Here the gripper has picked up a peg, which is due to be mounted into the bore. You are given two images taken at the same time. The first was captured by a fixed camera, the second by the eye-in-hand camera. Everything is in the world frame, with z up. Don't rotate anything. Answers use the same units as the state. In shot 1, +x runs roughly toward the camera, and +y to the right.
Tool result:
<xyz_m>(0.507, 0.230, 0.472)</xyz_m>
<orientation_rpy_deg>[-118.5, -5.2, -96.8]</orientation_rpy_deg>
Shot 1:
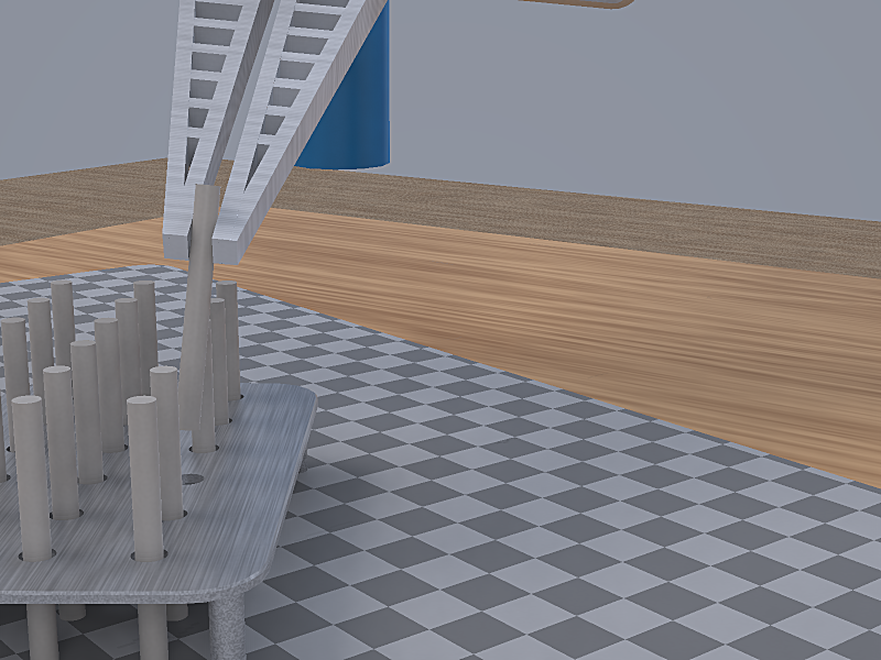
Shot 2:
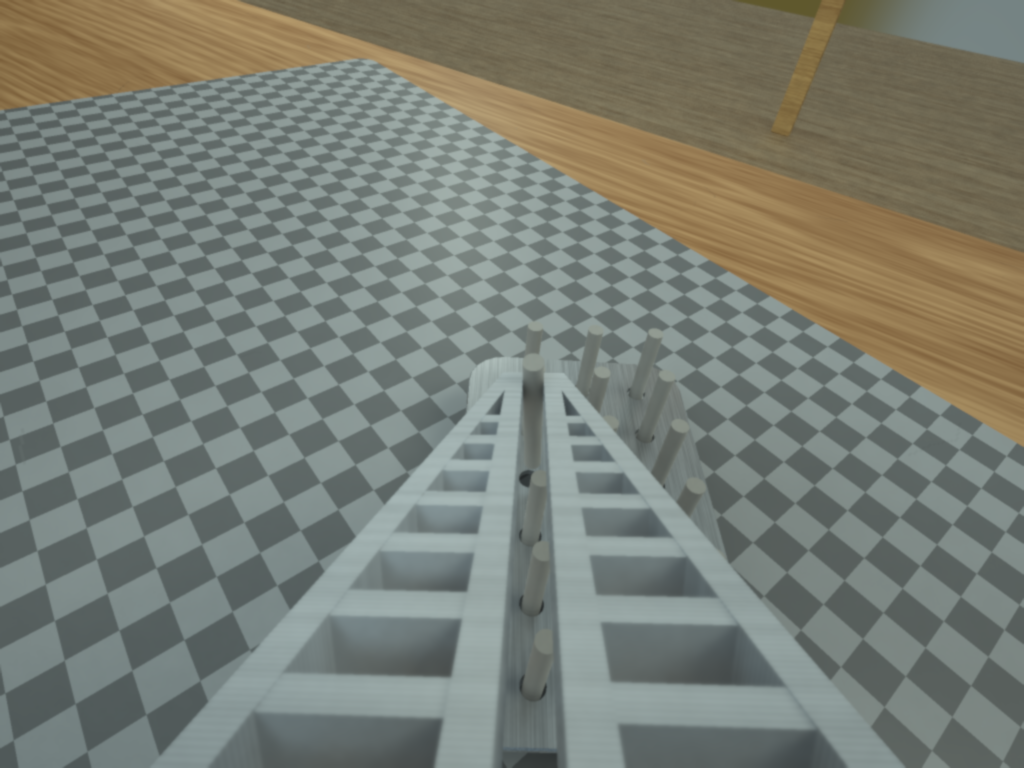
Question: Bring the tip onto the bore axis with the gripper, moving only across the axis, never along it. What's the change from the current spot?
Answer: (0.001, 0.000, 0.000)

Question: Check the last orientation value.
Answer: [-118.5, -5.2, -96.8]
